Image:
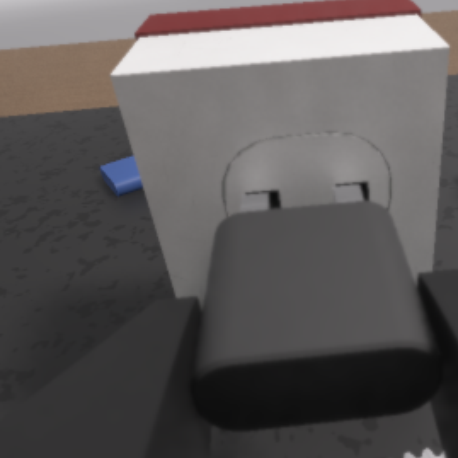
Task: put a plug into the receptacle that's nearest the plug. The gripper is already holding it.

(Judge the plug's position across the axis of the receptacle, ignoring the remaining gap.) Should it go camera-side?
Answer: No.
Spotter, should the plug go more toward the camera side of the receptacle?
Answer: No
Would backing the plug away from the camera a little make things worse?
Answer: No
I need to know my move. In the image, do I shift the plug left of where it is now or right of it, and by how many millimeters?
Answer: Right of it, 1.7 mm
